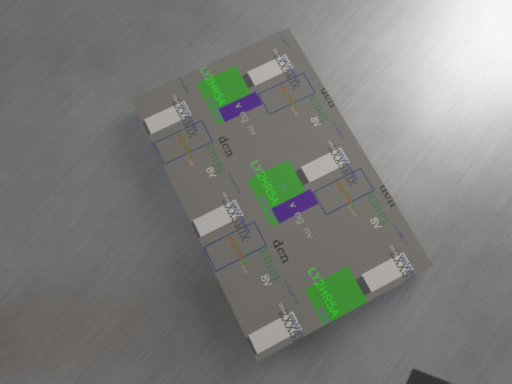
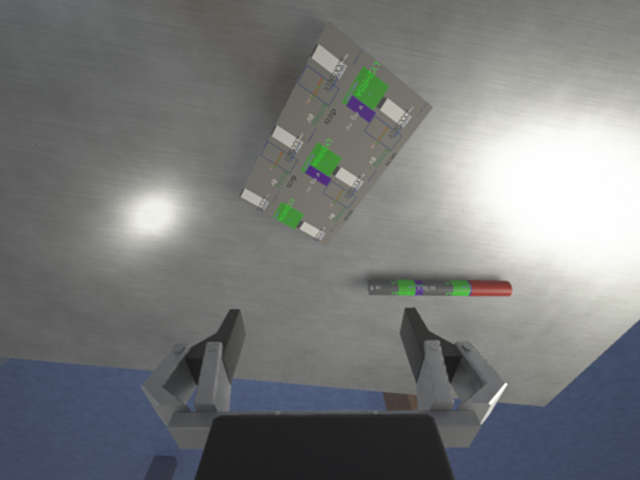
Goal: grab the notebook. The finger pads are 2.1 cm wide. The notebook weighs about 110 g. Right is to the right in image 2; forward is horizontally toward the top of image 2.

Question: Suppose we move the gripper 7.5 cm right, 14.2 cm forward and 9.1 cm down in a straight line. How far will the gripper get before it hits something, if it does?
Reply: All the way
